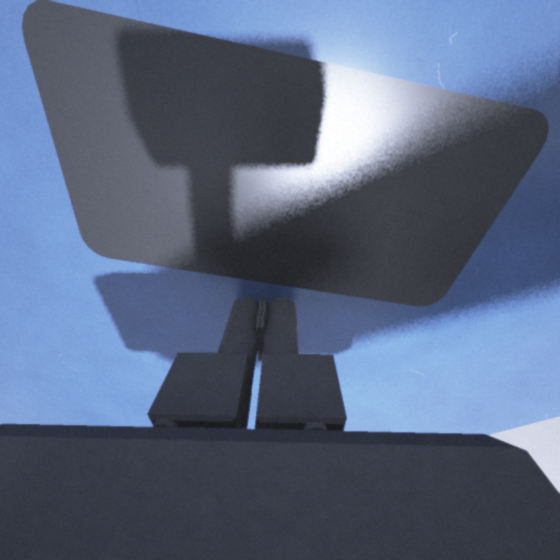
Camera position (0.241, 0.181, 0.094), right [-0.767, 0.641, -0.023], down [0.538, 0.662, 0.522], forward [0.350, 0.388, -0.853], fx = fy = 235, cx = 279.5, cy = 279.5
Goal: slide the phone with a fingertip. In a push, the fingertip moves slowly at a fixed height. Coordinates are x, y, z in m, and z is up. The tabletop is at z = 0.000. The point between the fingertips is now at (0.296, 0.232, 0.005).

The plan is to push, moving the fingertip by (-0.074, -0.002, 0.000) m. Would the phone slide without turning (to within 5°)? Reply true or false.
false

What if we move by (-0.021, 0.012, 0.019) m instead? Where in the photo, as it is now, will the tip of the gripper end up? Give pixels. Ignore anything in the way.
(318, 336)

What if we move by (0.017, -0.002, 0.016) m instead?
(229, 352)
